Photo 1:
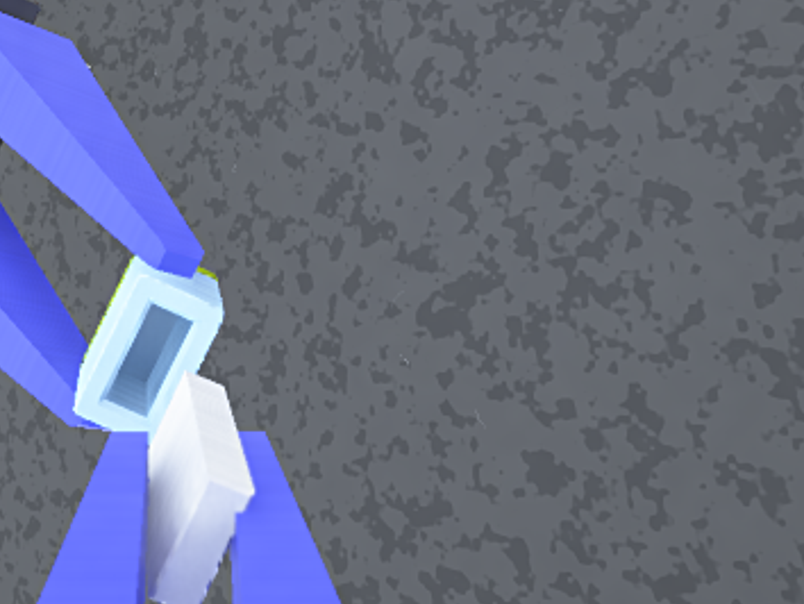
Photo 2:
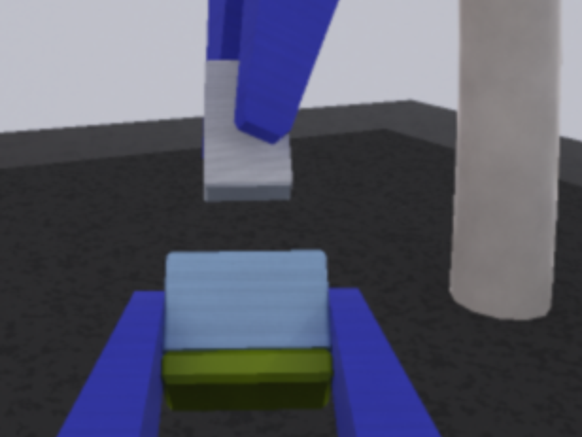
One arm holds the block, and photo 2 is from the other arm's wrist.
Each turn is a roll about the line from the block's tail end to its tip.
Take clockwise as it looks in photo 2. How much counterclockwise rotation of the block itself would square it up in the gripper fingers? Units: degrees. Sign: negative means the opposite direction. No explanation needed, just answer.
-25
